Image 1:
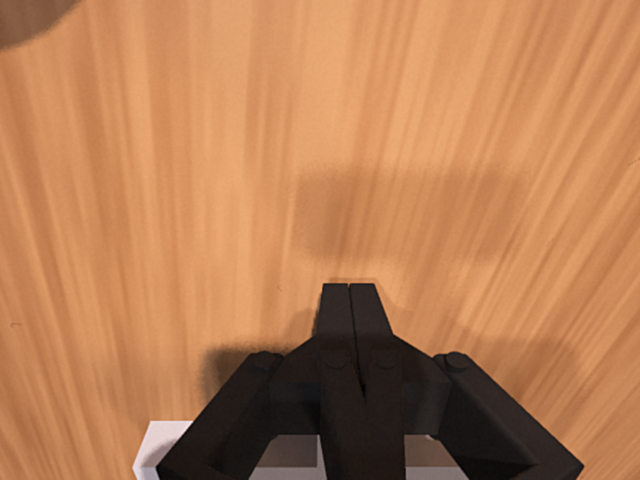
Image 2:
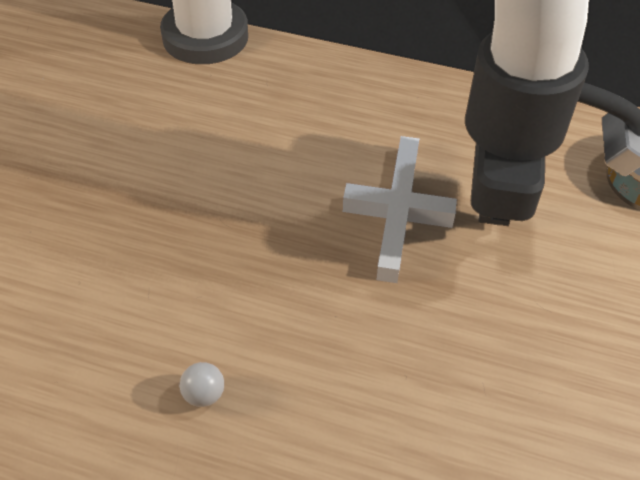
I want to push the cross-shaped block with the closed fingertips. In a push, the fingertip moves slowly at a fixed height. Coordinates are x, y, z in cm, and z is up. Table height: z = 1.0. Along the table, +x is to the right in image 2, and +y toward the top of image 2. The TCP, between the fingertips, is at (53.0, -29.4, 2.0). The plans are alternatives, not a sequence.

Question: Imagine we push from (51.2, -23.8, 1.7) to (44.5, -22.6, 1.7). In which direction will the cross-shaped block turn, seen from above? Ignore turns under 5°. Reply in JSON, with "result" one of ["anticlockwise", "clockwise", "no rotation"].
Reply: {"result": "anticlockwise"}

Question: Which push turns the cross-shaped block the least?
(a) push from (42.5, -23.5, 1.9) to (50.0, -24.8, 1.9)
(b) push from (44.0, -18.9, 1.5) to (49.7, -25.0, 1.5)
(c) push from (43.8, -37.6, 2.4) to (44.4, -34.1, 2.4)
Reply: (c)

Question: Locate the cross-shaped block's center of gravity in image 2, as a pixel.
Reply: (399, 205)

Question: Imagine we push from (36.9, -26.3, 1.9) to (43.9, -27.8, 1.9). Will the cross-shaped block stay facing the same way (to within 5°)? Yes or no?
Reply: Yes

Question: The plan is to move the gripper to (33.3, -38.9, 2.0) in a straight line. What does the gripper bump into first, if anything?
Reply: The cross-shaped block

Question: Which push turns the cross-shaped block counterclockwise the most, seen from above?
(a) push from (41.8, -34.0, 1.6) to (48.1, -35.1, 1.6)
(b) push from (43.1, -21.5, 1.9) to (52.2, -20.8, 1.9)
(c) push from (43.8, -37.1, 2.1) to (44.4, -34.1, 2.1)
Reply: (a)

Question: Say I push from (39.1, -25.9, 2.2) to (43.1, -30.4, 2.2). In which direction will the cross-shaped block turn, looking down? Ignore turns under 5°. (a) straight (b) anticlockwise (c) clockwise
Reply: b

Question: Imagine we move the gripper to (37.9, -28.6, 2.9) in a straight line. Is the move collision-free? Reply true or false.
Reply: false

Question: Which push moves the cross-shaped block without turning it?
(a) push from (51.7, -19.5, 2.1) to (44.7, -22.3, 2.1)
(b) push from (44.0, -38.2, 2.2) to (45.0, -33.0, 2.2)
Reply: (b)

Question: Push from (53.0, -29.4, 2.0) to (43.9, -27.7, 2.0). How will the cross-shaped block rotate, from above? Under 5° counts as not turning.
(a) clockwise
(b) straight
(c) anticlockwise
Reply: b

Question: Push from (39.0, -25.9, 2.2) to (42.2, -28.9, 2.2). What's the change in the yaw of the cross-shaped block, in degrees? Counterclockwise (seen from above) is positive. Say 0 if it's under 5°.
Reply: 16
